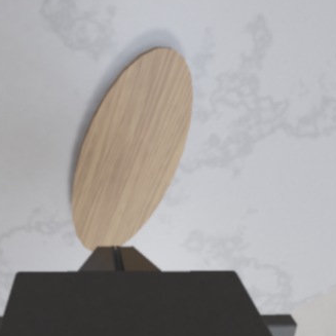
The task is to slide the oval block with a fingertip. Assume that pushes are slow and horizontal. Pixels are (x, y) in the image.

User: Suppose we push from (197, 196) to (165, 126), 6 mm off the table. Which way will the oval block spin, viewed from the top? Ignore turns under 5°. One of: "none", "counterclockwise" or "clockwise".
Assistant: counterclockwise
